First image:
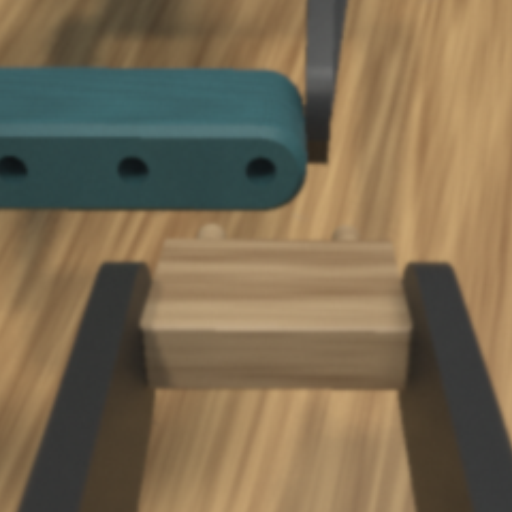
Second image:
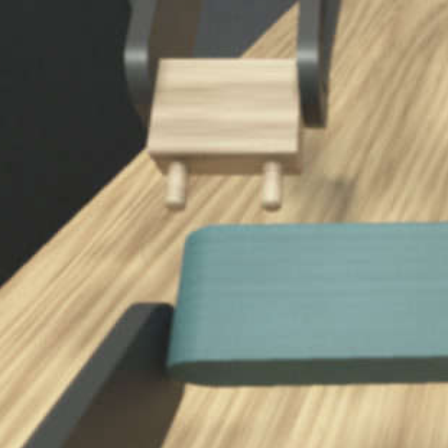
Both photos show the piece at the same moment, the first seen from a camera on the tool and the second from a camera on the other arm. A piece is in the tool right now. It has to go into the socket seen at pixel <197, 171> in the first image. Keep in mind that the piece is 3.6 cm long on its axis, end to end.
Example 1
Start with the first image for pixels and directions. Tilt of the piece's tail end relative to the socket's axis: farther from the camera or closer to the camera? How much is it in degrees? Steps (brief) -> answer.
If it were straight, the piece would be seen about 29° from end-on
It's seen about 24° from end-on
Its tail end leans 29 - 24 = 5° closer to the camera, so its leading end points farther from the camera
=> 5 degrees closer
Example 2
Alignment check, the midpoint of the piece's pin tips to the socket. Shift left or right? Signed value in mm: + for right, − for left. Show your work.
Leading end at (279, 236), socket at (197, 171)
Gap along the axis ≈ 11.5 mm
Pushed straight in, it lands at (279, 202)
Its miss has a component of 84.5 px right
Scale that way ≈ 6.15 px/mm
Offset = 84.5 / 6.15 = 13.7 mm
=> -13.7
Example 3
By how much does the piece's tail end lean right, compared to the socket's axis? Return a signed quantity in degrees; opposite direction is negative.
-1
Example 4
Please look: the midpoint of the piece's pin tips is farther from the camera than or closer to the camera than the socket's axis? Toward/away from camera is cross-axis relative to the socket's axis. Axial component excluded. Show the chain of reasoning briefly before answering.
The first image: leading end at (279, 236), socket at (197, 171)
The second image: leading end at (223, 208), socket at (277, 240)
Let g be the gap along the axis, d the offset away from the first image's camera, and s the offset to the right in the first image
s ≈ 13.7 mm
In the first image it looks 7.1 mm out along the axis: 0.43 g + 0.9 d - 0.1 s = 7.1
In the second image it looks 5.5 mm out along the axis: 0.85 g - 0.5 d - 0.17 s = 5.5
Solving: g = 11.5 mm, d = 3.9 mm
=> Farther
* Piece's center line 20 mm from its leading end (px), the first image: (277, 296)
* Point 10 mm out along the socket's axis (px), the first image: (192, 199)
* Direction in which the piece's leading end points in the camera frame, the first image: [-0.01, -0.51, 0.86]
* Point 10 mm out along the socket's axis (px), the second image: (280, 198)
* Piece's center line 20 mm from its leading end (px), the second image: (230, 130)
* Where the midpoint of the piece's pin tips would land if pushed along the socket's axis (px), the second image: (217, 254)
